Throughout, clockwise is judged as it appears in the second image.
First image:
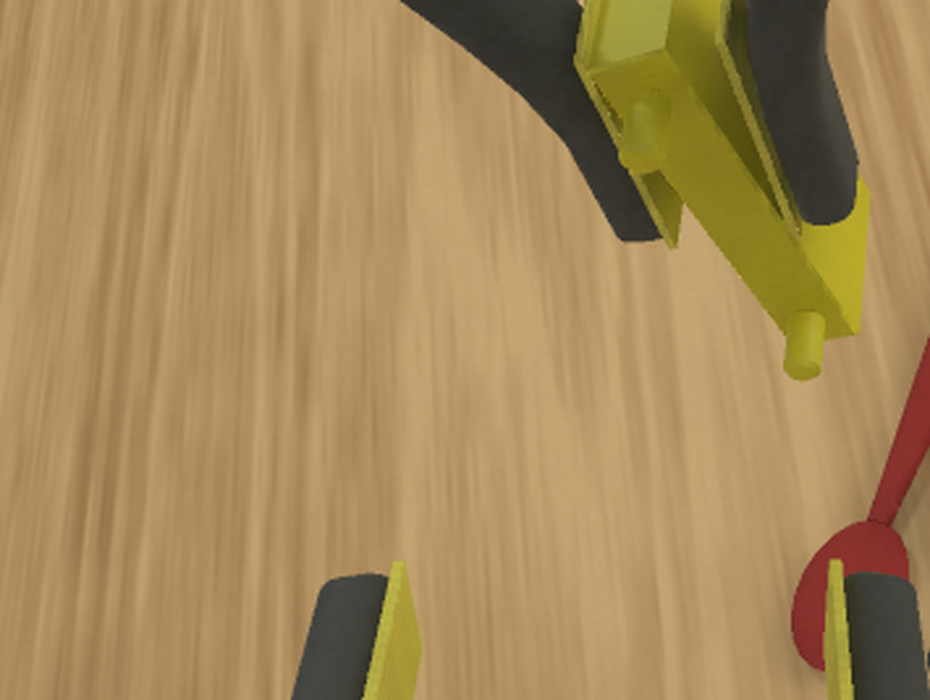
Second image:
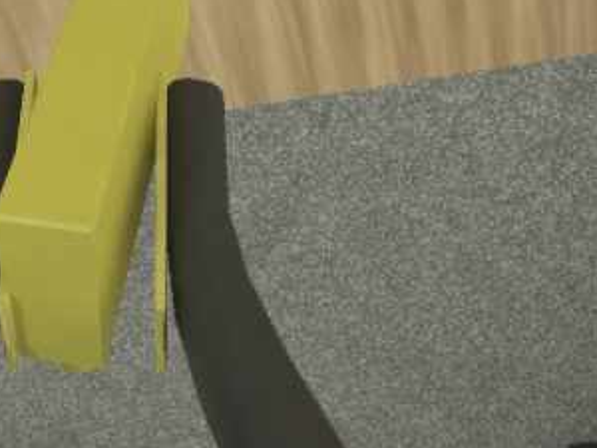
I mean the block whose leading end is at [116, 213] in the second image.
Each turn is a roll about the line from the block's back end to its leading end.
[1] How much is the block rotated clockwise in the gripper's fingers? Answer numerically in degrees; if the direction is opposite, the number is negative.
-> +10
